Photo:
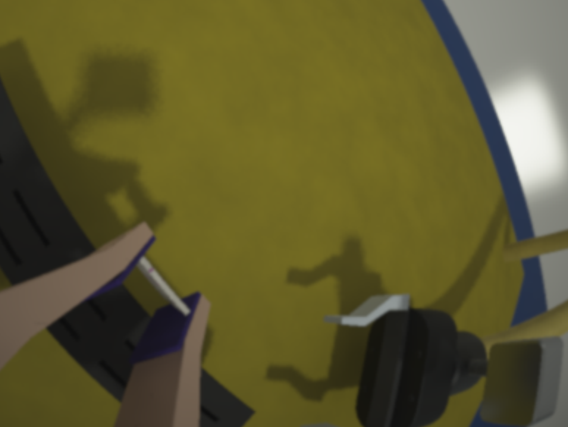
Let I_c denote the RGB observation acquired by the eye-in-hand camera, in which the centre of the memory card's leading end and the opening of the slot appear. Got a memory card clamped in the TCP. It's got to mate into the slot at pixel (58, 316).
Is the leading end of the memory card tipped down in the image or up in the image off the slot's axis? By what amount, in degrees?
4° up
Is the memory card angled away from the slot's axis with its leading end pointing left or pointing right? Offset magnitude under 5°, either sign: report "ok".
right
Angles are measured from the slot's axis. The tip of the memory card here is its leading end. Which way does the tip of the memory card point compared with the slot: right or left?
Right
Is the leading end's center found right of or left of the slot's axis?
right
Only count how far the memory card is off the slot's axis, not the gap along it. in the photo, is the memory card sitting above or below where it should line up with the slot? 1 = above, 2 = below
1
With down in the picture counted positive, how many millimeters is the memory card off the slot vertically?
-22.5 mm
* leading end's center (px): (146,273)
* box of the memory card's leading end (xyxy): [126, 249, 166, 297]
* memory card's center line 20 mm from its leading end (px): (156,281)
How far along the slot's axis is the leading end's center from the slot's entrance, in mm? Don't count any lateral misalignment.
Hard to tell from nearly end-on: about 0 to 9 mm. A look from the side would settle it.
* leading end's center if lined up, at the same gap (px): (59,318)
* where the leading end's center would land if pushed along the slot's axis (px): (144,273)
